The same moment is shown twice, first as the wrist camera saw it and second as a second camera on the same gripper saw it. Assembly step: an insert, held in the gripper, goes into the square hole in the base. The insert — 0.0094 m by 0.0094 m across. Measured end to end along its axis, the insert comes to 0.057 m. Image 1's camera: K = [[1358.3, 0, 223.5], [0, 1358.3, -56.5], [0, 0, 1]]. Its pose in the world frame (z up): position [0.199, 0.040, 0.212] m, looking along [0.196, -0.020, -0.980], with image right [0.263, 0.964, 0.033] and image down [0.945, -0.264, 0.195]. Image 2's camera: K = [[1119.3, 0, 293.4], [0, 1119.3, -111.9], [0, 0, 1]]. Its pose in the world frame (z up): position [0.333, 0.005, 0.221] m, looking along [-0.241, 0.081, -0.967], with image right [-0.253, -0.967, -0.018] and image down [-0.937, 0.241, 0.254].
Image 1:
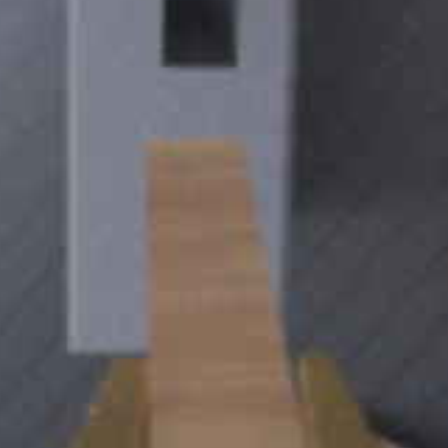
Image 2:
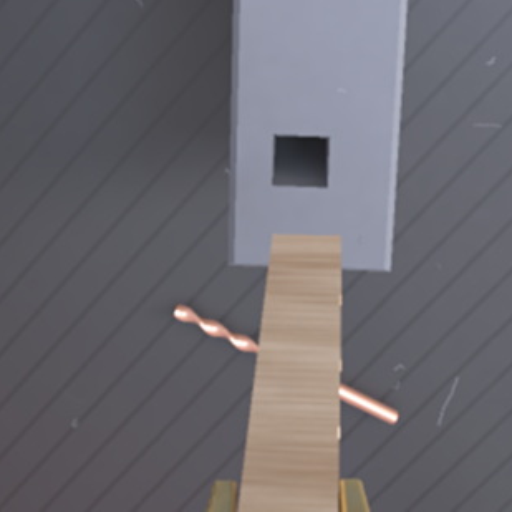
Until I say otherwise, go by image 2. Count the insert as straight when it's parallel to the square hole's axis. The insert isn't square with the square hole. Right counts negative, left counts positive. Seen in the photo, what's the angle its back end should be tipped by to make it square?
-2°
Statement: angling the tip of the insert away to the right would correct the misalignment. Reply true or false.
false
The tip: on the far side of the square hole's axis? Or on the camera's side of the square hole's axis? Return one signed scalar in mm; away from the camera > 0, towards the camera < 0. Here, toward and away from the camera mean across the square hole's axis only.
-5.2
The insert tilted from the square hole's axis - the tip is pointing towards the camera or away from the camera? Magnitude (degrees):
1° away
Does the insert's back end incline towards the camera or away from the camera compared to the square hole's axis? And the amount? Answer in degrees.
1° towards
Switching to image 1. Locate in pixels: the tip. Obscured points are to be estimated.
(193, 182)
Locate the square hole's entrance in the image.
(200, 30)
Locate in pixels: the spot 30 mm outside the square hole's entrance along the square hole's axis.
(204, 105)
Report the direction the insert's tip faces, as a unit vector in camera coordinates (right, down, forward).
[-0.06, -0.22, 0.97]
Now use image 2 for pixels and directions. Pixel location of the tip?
(307, 264)
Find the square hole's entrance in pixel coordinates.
(300, 161)
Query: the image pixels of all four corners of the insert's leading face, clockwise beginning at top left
(272, 233), (341, 234), (341, 296), (273, 294)
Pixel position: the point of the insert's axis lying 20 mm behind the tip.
(301, 357)
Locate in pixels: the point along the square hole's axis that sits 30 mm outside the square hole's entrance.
(298, 262)
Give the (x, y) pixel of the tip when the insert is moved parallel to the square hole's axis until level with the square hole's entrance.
(308, 133)
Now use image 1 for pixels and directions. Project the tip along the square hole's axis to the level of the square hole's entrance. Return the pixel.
(190, 70)
